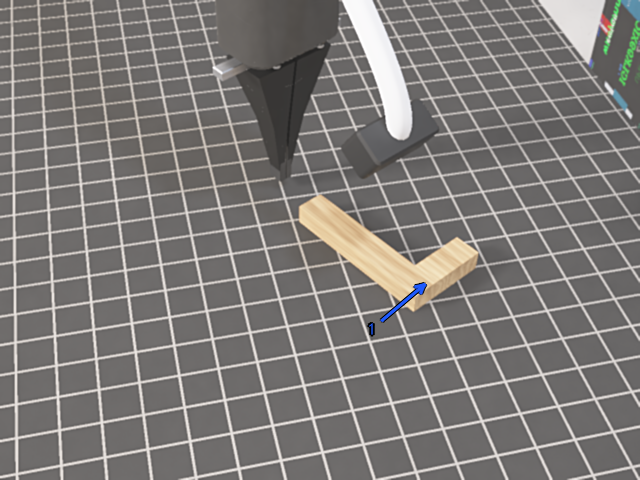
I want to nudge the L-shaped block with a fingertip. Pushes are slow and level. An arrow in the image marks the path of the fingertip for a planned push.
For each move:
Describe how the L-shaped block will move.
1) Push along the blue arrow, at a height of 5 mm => It slides, and turns counterclockwise by about 20° (seen from above).
